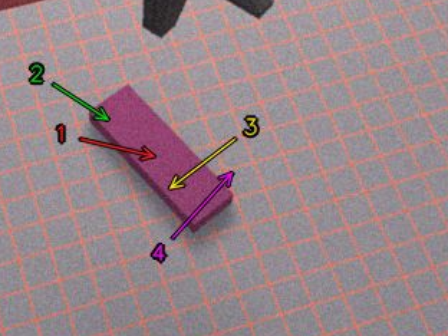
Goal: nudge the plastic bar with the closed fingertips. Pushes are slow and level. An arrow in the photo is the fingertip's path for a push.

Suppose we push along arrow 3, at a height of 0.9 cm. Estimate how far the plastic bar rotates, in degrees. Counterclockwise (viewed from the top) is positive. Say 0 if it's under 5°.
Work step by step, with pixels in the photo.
The push goes from (235, 139) to (170, 187).
In the photo, it goes mostly left.
The center of mass is at (159, 156).
The push's line passes below the center of mass.
Pushing left, below the center of mass, turns it clockwise.
Answer: -32
